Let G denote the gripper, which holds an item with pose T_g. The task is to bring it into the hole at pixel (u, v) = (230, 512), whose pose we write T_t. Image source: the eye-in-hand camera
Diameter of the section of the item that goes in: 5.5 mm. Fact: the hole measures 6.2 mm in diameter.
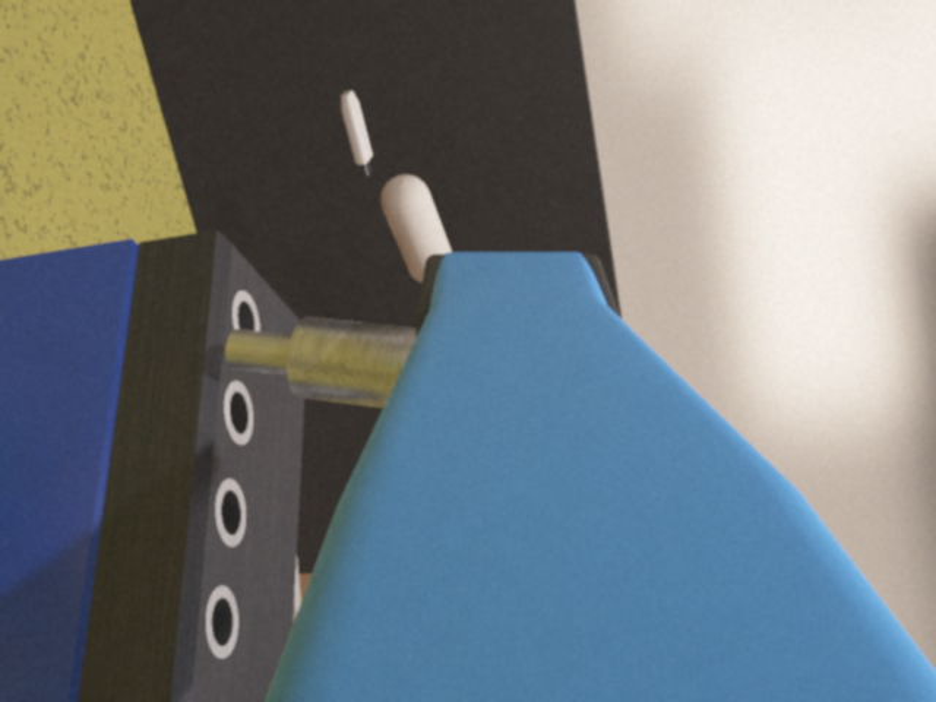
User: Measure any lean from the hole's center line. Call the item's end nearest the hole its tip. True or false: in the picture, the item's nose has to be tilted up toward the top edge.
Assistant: False
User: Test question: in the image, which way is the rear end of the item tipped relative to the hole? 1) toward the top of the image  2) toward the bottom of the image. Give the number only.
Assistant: 2
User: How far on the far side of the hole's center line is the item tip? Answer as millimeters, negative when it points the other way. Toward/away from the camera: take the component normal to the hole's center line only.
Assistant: -1.8
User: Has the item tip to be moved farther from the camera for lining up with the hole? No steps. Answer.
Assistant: yes
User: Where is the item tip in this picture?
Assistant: (229, 348)
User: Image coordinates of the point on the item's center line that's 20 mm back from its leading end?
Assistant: (367, 364)
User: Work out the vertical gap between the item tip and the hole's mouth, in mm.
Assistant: 3.1 mm
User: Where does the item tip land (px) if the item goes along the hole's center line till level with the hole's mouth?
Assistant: (208, 351)
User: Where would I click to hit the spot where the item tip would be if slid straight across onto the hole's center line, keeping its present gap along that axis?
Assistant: (252, 510)
